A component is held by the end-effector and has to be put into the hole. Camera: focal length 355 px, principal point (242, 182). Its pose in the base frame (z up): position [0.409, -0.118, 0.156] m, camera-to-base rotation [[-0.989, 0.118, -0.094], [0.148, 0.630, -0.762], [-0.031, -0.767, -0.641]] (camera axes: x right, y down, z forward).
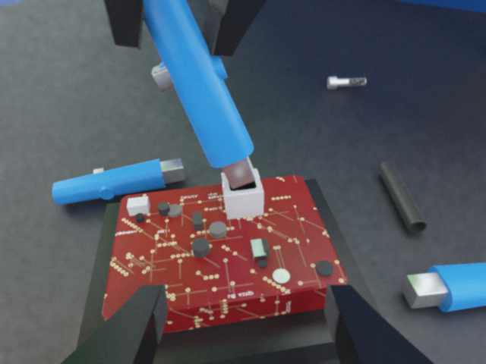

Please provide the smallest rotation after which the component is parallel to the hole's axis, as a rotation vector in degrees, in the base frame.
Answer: [-5, -18, 0]
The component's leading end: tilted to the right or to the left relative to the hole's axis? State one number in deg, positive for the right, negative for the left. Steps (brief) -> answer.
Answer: Leading end at (242, 177)
50 mm back along its center line: (196, 78)
If it were straight, that would be at (238, 71)
The difference has a component of 42.7 px to the left
At about 2.71 px/mm, that's 42.7 / 2.71 = 15.8 mm
Its back end leans asin(15.8 / 50) = 18° that way, so its leading end points to the right
Answer: +18
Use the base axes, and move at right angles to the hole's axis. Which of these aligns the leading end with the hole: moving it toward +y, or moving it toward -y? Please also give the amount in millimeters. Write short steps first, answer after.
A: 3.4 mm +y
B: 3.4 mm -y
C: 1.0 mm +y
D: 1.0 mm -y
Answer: Move to the right ≈ -0.4 mm, along [-0.99, 0.12, 0.00]
Move away from the viewer ≈ 3.4 mm, along [-0.12, -0.99, 0.00]
y: -0.4 × 0.12 + 3.4 × -0.99 = -3.4 mm
Answer: B
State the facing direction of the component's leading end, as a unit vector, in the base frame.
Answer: [-0.31, 0.08, -0.95]
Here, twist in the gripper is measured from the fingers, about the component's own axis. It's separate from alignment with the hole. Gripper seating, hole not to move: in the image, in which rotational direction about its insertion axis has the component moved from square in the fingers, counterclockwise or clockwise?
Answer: Clockwise
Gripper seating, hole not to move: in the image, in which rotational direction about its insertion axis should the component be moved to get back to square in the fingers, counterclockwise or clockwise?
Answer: Counterclockwise
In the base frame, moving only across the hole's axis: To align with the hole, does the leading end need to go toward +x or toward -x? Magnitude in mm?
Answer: 0.0 mm
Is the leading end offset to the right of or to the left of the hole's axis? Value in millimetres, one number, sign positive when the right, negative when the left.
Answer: +0.4
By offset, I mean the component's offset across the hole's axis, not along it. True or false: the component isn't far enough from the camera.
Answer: True
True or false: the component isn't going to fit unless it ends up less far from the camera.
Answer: False
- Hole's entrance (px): (241, 181)
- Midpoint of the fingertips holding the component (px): (172, 45)
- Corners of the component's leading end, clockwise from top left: (230, 175), (252, 167), (255, 180), (232, 189)
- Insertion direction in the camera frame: [0.03, 0.77, 0.64]
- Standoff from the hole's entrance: 4.8 mm
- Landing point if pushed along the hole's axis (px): (242, 185)
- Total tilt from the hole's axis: 19 degrees
